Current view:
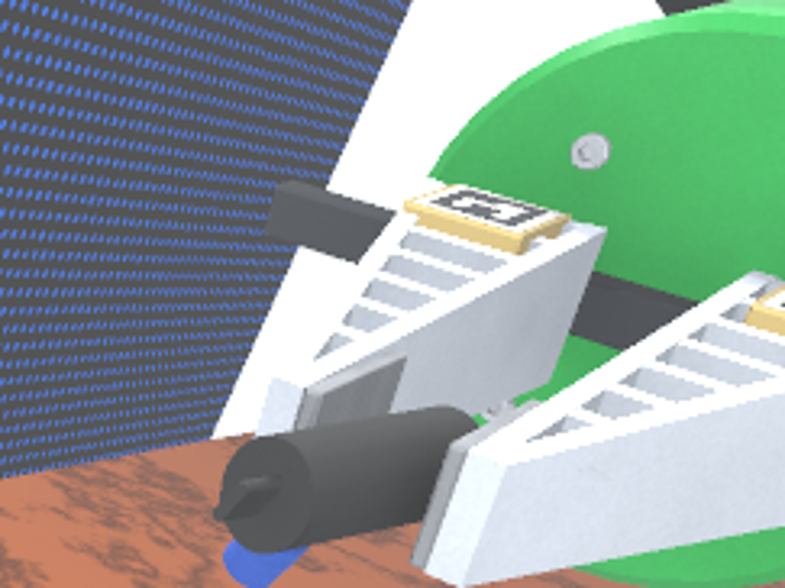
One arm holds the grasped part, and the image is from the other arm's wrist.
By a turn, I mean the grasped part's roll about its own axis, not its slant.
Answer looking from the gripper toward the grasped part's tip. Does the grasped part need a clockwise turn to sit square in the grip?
Yes
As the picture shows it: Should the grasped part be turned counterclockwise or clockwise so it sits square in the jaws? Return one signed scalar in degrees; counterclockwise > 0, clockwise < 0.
27.5
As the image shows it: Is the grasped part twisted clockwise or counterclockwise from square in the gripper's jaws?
Clockwise
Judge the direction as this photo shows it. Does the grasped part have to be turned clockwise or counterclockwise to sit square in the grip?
Counterclockwise
